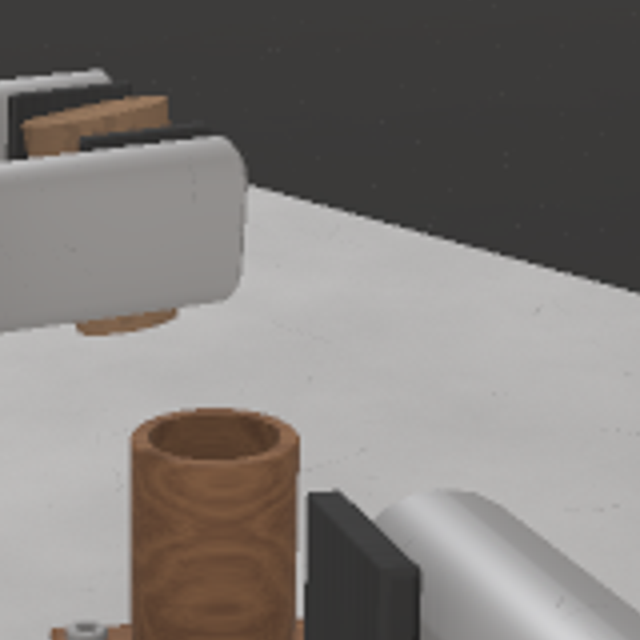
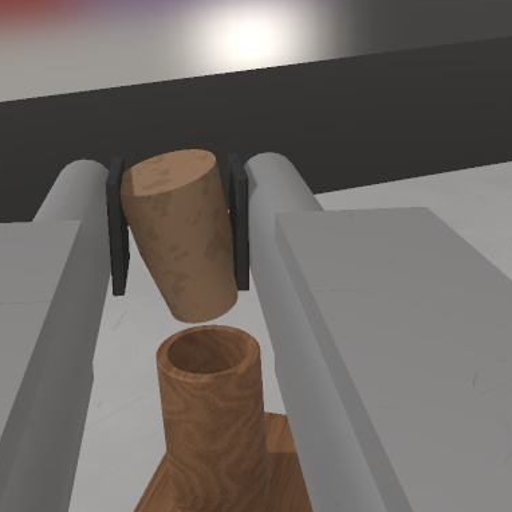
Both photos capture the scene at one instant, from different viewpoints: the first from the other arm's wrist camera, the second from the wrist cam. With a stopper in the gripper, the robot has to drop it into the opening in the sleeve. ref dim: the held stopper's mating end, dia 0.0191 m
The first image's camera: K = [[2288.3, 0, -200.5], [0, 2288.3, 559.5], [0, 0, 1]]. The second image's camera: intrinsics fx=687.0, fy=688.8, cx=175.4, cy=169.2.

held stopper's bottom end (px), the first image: [127, 322]
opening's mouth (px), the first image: [214, 436]
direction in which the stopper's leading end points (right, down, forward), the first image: [0.19, 0.95, 0.26]
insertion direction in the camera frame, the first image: [0.06, 0.91, 0.40]
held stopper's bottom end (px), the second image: [204, 302]
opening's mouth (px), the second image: [207, 350]
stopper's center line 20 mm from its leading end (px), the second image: [178, 218]
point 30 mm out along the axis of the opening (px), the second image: [197, 231]
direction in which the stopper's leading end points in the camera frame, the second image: [0.27, 0.90, 0.35]
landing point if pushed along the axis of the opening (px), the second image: [211, 384]
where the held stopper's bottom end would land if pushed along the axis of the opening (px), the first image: [128, 452]

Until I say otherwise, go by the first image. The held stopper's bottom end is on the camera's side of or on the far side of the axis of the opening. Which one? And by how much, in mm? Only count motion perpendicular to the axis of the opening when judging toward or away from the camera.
6.3 mm to the camera's side

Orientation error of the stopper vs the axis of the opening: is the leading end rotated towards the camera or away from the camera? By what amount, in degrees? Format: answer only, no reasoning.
7° towards

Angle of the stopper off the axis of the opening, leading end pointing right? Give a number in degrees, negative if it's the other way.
9

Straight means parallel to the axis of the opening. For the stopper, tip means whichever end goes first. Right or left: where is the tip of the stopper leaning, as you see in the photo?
right
